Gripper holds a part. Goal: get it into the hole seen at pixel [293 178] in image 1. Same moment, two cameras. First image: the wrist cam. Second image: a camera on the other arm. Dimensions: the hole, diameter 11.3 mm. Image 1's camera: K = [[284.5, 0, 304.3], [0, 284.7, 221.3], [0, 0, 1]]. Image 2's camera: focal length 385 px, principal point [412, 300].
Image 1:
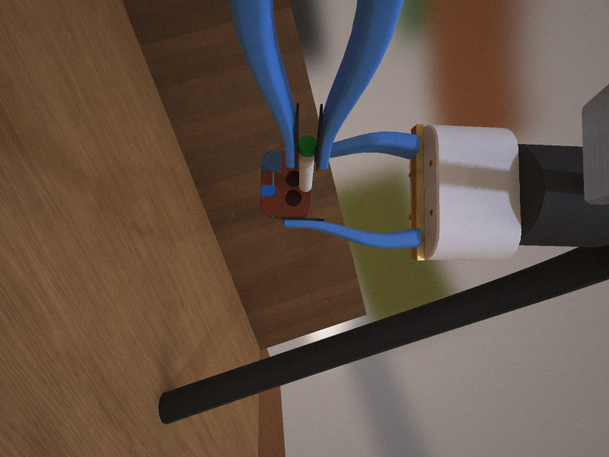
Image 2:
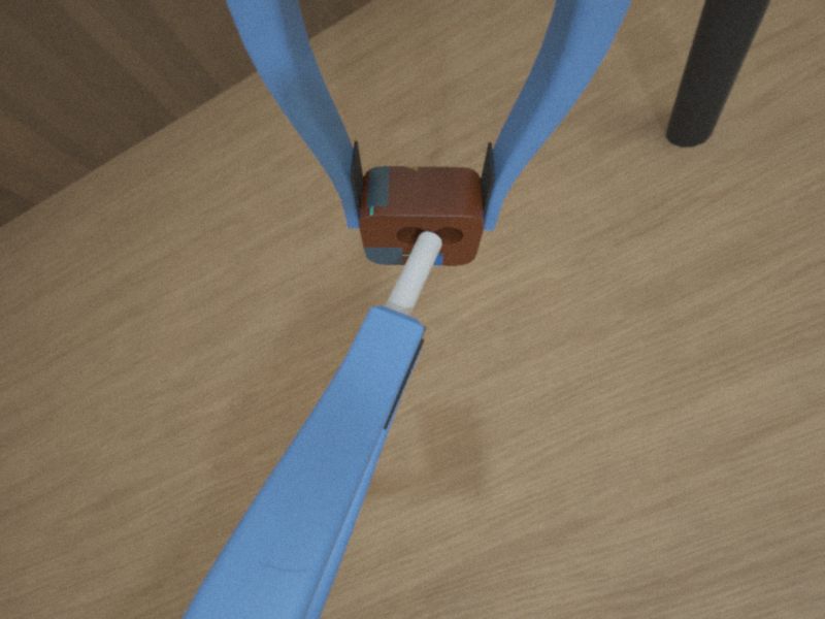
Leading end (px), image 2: [431, 239]
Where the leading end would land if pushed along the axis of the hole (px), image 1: [305, 188]
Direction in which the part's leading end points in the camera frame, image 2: [0.39, -0.84, 0.38]
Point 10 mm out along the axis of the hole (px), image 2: [411, 259]

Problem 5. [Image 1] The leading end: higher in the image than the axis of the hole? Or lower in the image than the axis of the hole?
Lower

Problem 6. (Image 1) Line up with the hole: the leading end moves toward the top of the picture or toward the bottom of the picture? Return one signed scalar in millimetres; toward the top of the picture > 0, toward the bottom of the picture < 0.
7.1
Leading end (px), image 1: [305, 187]
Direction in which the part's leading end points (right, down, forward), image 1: [-0.03, 0.44, 0.90]
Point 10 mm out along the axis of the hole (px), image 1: [293, 175]

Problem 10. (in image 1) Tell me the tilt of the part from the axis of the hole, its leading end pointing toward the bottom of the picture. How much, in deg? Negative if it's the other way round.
21.8

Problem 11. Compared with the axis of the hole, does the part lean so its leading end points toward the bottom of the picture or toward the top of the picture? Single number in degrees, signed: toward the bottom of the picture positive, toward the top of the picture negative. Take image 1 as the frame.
21.8
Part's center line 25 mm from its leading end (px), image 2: [402, 300]
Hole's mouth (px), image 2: [411, 235]
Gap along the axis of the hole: 6.6 mm
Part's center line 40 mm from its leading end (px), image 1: [307, 145]
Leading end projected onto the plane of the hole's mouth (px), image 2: [431, 223]

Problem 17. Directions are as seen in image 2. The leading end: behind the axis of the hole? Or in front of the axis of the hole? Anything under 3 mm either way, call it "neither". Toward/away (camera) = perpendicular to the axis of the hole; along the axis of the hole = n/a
In front

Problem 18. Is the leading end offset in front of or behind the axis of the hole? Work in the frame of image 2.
In front
